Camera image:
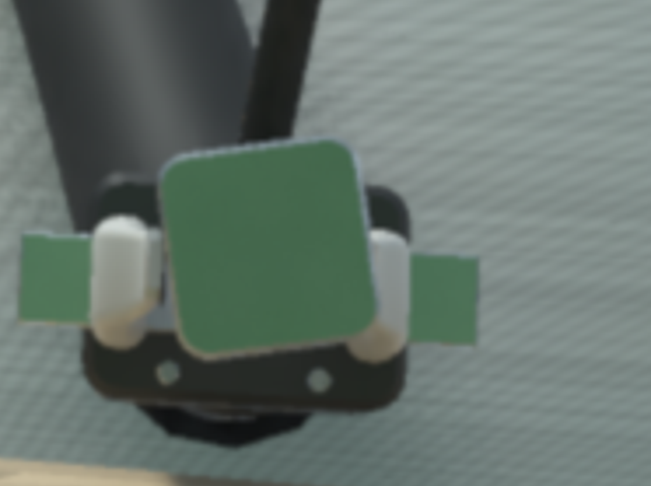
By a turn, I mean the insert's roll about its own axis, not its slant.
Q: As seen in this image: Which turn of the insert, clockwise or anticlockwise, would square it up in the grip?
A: Clockwise
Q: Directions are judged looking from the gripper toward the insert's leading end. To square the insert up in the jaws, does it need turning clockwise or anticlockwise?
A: Anticlockwise
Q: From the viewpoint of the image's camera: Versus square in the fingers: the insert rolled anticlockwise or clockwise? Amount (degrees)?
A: Anticlockwise, 10°
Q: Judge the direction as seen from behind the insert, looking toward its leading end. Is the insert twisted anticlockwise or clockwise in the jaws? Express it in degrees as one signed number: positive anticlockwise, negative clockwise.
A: -10
